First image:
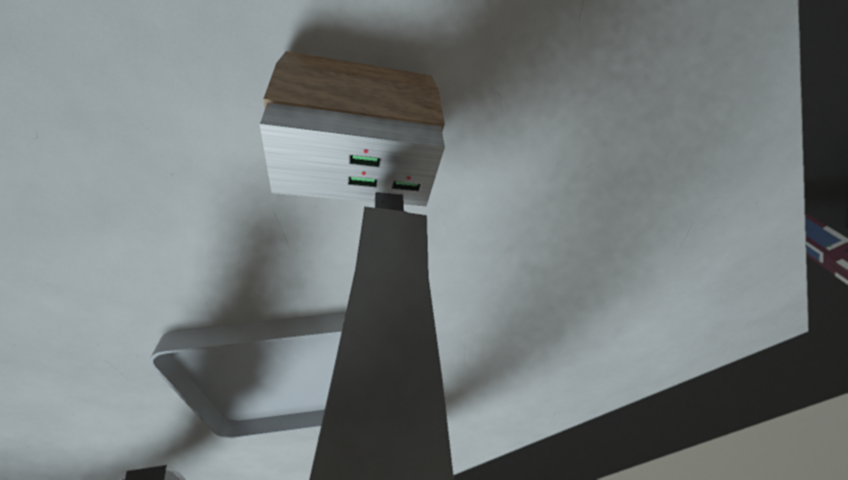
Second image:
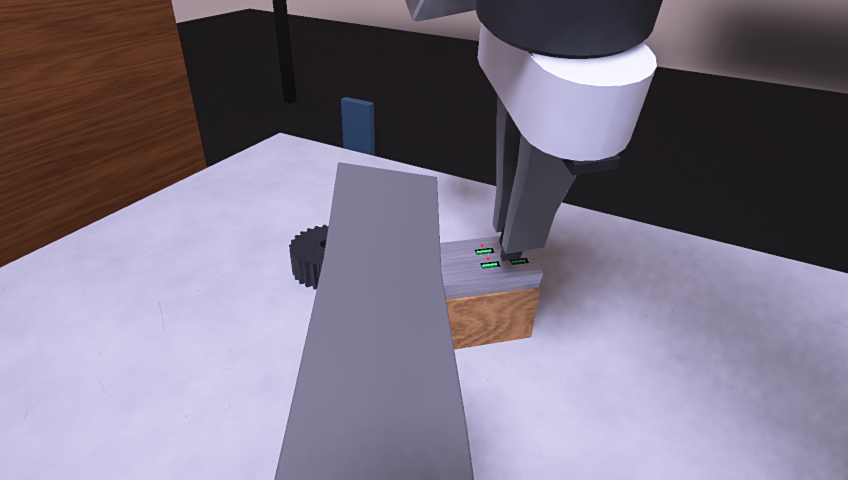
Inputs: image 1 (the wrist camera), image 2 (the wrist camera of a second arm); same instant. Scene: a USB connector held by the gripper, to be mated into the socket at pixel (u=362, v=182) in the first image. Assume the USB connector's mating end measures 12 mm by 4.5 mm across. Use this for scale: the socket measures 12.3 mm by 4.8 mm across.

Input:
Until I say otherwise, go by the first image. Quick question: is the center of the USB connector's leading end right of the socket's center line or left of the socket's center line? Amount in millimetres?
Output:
Right, 11.2 mm

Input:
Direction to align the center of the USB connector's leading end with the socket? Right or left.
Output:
Left

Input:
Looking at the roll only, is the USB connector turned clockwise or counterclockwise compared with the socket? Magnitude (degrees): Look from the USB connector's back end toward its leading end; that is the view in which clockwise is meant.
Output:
0°

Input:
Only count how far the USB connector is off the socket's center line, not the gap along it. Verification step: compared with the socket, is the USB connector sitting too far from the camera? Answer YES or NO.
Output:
YES

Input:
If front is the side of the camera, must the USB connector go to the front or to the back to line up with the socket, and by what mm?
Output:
To the front, 2.1 mm.

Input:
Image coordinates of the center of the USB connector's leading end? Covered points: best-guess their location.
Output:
(388, 196)

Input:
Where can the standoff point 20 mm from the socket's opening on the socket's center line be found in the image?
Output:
(361, 216)

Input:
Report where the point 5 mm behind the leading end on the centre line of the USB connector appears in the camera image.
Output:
(389, 204)

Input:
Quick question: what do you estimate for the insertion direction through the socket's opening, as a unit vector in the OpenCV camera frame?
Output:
[-0.08, -0.79, 0.61]

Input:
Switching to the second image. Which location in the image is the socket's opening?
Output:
(490, 265)

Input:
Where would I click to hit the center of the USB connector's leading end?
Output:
(510, 257)

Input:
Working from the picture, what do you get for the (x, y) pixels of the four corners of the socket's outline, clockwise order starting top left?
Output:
(479, 263), (498, 261), (500, 266), (482, 269)

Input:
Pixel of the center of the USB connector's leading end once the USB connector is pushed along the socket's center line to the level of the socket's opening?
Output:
(508, 264)

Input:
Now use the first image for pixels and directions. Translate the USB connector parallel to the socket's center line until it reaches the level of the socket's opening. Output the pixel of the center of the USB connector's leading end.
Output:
(388, 186)
